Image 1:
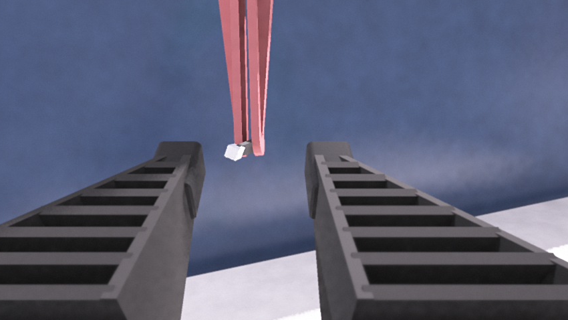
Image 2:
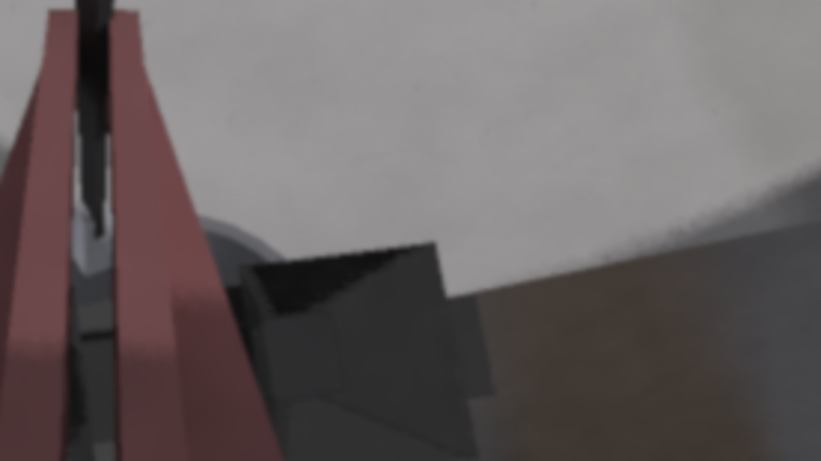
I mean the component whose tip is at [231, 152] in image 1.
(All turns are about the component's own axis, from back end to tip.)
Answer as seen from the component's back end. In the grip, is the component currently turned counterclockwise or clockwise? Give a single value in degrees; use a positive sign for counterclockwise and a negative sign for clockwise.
26.0

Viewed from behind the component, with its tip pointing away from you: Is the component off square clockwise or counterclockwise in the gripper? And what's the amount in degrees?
Counterclockwise, 26.0 degrees

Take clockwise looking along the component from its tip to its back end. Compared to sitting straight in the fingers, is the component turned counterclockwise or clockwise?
Clockwise

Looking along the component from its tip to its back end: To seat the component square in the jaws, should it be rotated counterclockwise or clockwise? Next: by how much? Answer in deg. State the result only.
Counterclockwise, 26.0 degrees
